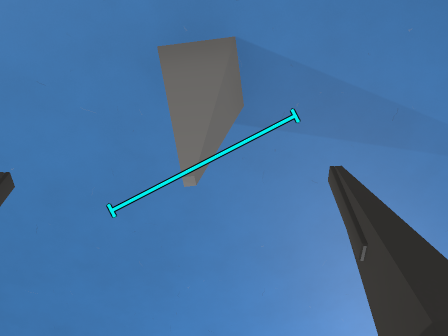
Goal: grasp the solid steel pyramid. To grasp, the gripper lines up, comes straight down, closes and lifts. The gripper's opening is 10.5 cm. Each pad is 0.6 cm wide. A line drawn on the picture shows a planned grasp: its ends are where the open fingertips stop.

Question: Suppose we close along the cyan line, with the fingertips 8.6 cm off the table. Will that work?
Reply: No
